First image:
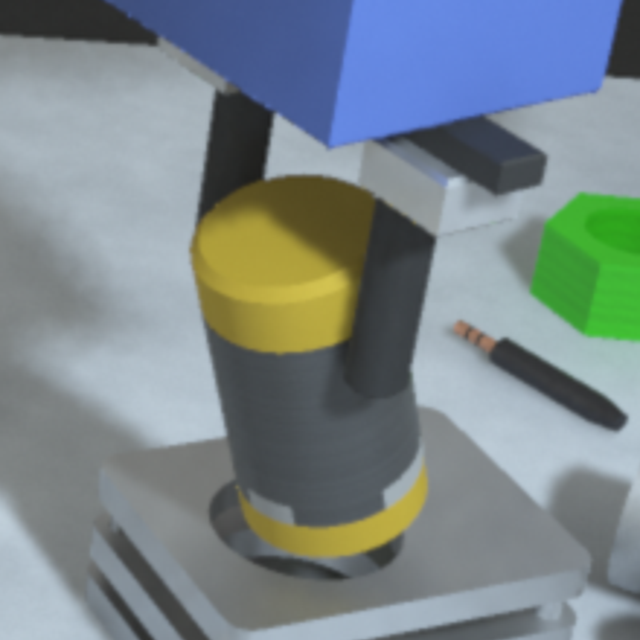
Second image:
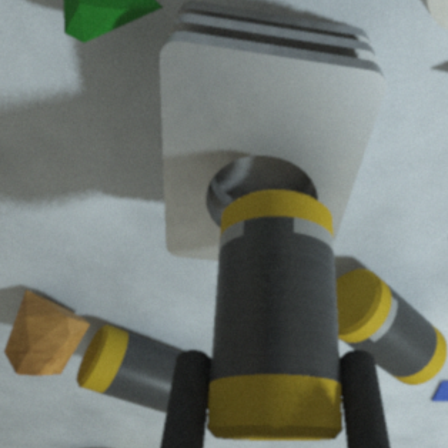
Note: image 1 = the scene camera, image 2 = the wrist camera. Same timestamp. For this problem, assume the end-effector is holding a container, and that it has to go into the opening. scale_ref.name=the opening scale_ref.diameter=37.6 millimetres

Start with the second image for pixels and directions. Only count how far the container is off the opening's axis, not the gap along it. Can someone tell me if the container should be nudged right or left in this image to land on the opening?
It should be nudged left.
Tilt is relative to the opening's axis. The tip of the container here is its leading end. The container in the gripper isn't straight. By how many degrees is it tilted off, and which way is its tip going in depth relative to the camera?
19.7°, tip toward the camera
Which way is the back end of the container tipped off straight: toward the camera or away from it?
The back end is tipped away from the camera.
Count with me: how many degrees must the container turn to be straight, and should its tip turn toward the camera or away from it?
19.7 degrees, away from the camera.
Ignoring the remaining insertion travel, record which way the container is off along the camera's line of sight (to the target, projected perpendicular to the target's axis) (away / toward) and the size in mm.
Toward, 2 mm
